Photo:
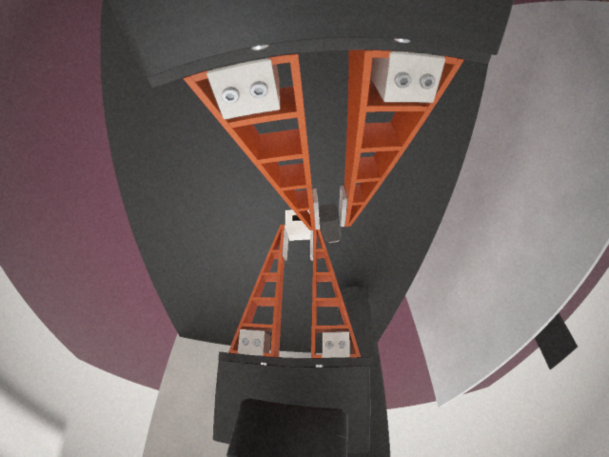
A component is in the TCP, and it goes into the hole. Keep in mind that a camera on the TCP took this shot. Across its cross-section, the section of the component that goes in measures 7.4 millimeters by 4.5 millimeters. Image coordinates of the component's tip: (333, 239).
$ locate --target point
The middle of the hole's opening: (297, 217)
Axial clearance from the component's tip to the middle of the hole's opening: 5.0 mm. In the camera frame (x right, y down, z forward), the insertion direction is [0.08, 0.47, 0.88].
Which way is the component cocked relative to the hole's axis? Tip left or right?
Right
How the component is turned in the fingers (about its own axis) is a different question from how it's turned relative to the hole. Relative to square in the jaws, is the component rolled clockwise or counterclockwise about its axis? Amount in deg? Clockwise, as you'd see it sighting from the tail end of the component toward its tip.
Can't tell exactly from this view: probably between 14.0 degrees clockwise and 15.0 degrees counterclockwise. A closer look or another angle would help.
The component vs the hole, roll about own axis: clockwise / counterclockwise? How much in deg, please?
Can't tell exactly from this view: probably between 8.0 degrees clockwise and 21.0 degrees counterclockwise. I'd look again from closer, or from another side.
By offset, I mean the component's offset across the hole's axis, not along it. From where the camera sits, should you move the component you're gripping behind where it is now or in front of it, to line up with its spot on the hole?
Behind
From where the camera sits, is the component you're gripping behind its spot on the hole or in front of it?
In front
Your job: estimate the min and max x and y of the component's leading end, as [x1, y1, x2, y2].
[328, 235, 339, 243]
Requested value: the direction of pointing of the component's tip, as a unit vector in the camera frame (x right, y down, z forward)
[0.18, 0.40, 0.90]
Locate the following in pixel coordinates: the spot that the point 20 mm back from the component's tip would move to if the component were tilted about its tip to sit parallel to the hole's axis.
(334, 226)
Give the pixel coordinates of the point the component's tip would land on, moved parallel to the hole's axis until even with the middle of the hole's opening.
(333, 242)
